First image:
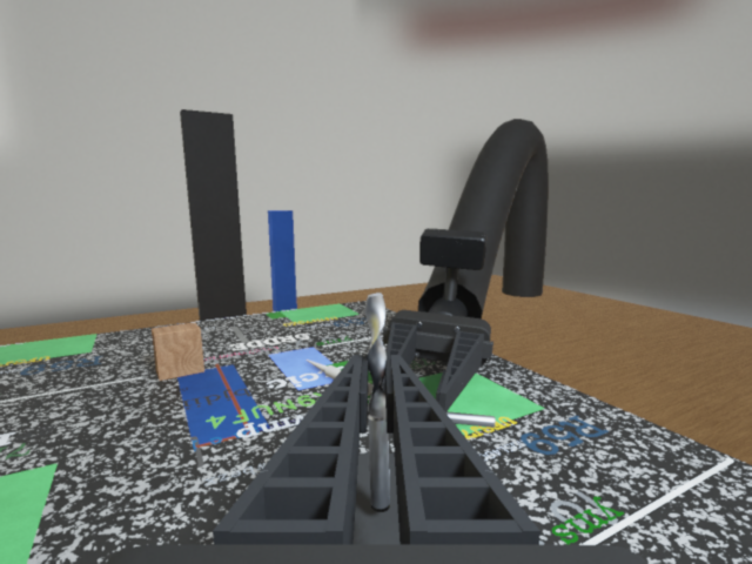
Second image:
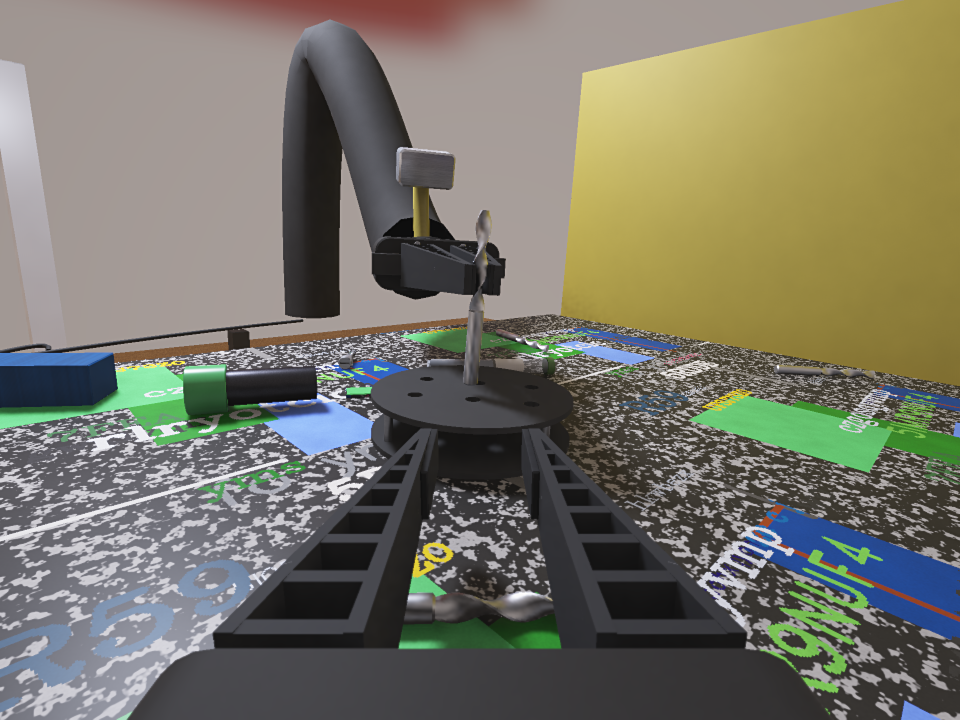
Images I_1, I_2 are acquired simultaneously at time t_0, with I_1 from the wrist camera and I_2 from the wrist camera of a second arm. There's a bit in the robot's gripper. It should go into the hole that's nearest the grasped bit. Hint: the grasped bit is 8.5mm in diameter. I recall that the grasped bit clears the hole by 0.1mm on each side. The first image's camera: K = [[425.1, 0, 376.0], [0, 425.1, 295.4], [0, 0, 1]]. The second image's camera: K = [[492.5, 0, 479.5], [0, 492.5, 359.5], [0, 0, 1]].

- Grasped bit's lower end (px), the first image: x=380, y=504
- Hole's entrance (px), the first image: x=380, y=505
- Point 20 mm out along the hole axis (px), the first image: x=380, y=467
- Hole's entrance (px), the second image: x=472, y=399
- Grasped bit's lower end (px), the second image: x=470, y=383
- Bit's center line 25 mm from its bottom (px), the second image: x=473, y=341
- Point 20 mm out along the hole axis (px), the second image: x=474, y=364
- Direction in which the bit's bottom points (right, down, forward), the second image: [-0.09, 0.96, 0.27]
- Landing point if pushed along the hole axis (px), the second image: x=469, y=395
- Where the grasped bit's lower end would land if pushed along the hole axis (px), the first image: x=380, y=517
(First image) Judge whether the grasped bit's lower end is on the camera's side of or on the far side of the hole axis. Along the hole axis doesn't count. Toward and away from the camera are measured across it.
Camera's side
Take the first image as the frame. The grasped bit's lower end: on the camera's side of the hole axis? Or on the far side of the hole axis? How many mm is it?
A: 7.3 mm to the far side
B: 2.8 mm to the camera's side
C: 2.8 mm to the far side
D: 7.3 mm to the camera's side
D
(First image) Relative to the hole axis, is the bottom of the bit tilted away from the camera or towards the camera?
Towards
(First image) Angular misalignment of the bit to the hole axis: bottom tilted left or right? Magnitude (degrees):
1.5 degrees right
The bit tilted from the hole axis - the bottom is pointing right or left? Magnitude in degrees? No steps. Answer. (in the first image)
1.5 degrees right
